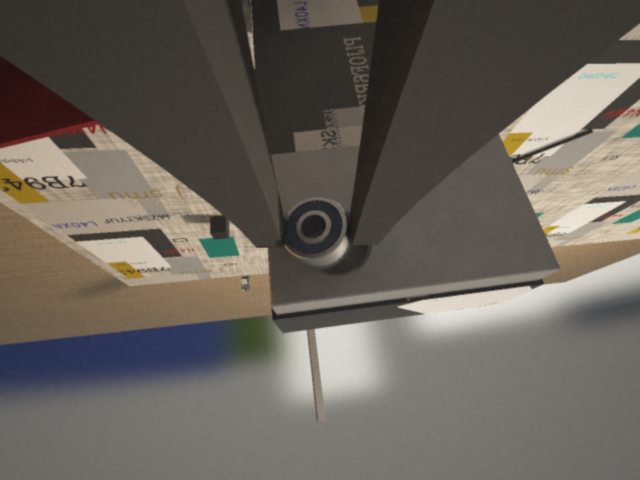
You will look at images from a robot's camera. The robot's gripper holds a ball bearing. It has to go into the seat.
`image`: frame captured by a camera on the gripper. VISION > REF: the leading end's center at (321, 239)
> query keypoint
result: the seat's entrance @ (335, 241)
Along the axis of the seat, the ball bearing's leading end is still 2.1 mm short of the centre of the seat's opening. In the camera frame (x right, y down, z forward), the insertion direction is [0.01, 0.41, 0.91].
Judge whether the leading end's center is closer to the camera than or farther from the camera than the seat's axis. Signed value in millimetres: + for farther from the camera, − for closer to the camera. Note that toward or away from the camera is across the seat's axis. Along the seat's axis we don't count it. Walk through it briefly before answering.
Leading end at (321, 239), seat at (335, 241)
Gap along the axis ≈ 2.1 mm
Pushed straight in, it lands at (321, 242)
Its miss has a component of 1.3 px closer to the camera
Scale that way ≈ 3.35 px/mm
Offset = 1.3 / 3.35 = 0.4 mm
Answer: -0.4
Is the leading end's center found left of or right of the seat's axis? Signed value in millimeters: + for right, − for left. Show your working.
Leading end at (321, 239), seat at (335, 241)
Gap along the axis ≈ 2.1 mm
Pushed straight in, it lands at (321, 242)
Its miss has a component of 14.4 px left
Scale that way ≈ 3.66 px/mm
Offset = 14.4 / 3.66 = 3.9 mm
Answer: -3.9
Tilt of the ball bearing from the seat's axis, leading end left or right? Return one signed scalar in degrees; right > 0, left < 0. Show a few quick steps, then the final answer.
Leading end at (321, 239)
10 mm back along its center line: (311, 223)
If it were straight, that would be at (321, 222)
The difference has a component of 9.3 px left
At about 4.17 px/mm, that's 9.3 / 4.17 = 2.2 mm
Its tail end leans asin(2.2 / 10) = 13° that way, so its leading end points right
Answer: 13
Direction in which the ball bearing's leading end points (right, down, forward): [0.23, 0.37, 0.90]
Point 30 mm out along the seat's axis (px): (341, 177)
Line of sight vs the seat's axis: 24°
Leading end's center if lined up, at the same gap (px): (336, 238)
